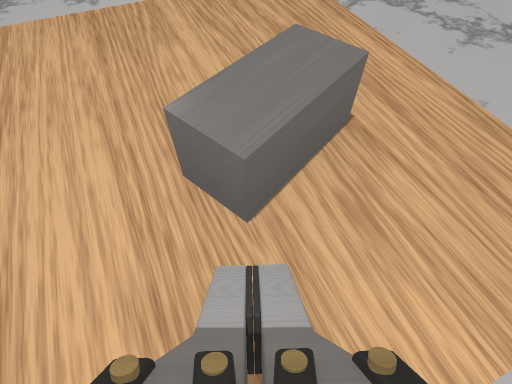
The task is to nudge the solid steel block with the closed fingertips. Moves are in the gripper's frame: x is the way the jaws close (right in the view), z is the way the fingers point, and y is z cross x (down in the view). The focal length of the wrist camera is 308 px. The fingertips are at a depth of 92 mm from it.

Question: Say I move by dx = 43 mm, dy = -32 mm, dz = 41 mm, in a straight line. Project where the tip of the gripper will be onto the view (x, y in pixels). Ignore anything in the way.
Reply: [358, 158]

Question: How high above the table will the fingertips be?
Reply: 23 mm

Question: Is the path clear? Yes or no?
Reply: Yes

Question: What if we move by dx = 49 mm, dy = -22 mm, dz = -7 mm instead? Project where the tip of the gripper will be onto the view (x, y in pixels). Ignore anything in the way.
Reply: [439, 225]
